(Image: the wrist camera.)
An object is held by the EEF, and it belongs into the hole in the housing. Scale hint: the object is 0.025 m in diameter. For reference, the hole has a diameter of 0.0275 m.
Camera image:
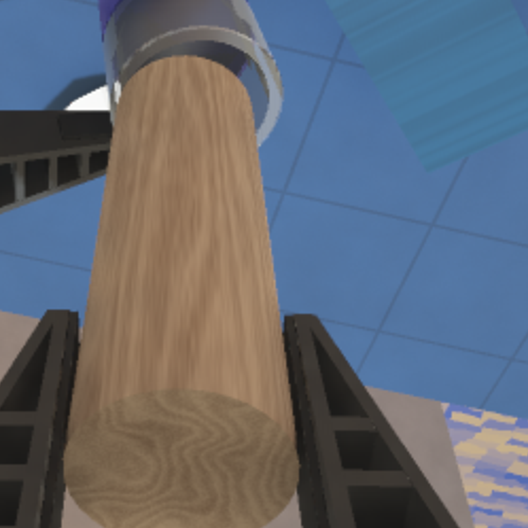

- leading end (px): (184, 116)
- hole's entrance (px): (197, 105)
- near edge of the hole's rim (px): (181, 42)
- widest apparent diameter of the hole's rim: 147 px
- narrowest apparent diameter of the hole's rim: 121 px
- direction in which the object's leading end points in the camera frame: [0.02, -0.47, 0.88]
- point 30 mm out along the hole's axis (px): (224, 207)
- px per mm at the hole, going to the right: 5.3
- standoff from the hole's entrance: 3.8 mm
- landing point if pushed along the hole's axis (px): (181, 105)
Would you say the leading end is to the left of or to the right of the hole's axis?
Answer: left
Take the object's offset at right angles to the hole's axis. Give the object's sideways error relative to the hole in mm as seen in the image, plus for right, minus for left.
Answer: -2.9 mm
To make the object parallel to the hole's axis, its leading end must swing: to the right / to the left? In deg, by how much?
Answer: 7 degrees left
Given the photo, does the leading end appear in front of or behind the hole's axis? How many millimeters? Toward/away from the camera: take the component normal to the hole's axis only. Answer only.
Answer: 0.7 mm in front
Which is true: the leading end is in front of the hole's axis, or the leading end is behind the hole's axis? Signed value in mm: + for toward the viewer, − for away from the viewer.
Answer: 0.7
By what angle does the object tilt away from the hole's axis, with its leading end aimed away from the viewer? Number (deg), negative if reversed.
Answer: 5
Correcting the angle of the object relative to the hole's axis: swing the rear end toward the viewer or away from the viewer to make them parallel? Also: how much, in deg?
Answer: 5 degrees away
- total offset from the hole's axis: 2.9 mm
